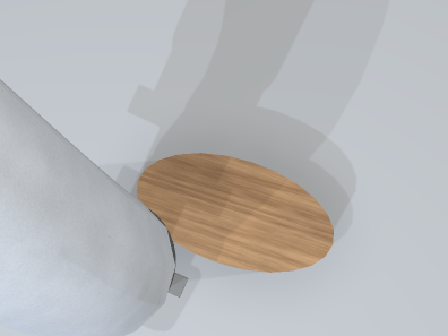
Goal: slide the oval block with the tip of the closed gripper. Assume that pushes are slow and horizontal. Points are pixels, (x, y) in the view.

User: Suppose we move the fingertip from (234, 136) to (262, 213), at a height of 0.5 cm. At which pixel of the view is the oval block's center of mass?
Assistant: (234, 212)

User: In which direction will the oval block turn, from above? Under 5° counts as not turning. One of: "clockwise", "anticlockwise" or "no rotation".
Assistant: clockwise
